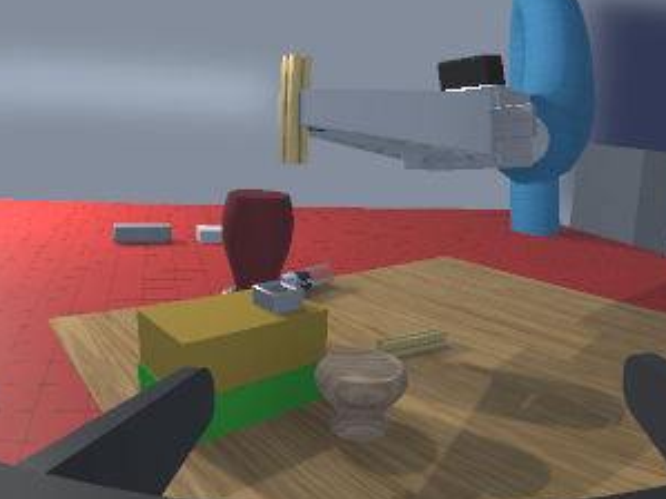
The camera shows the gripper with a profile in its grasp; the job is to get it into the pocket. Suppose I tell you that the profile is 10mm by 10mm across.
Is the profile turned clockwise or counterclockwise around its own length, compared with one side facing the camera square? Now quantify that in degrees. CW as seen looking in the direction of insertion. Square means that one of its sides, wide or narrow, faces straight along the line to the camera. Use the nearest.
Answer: Unclear from this view: somewhere between 11° counterclockwise and 60° counterclockwise. I'd look again from closer, or from another side.

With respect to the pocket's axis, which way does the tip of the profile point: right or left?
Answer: Right

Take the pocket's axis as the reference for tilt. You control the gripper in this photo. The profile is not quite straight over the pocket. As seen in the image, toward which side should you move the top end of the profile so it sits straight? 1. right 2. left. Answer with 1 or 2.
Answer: 1

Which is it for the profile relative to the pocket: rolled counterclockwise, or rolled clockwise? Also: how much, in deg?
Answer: Can't tell exactly from this view: somewhere between 36° clockwise and 13° counterclockwise. A closer look or another angle would help.

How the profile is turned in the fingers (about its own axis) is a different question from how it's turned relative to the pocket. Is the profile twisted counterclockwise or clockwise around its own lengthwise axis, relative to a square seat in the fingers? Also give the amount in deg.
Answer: Unclear from this view: probably between 25° clockwise and 24° counterclockwise. A closer look or another angle would help.

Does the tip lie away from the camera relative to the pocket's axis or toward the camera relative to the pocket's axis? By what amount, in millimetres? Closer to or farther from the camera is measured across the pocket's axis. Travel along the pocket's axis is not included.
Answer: Can't tell exactly from this view: probably between 16 mm toward and 0 mm. I'd look again from closer, or from another side.

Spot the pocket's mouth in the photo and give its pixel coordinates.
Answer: (278, 287)

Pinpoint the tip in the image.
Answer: (293, 163)

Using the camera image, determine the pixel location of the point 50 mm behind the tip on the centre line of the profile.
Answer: (297, 57)

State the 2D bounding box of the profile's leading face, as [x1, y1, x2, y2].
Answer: [279, 163, 308, 164]

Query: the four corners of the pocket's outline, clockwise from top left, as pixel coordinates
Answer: (262, 285), (280, 282), (294, 288), (276, 292)

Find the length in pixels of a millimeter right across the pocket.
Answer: 2.0

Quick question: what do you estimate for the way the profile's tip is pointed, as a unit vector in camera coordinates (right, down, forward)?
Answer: [-0.04, 0.99, 0.10]

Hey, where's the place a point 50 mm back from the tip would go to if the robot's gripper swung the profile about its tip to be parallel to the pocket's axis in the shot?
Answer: (301, 57)

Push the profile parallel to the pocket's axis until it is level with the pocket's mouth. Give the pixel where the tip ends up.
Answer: (287, 290)
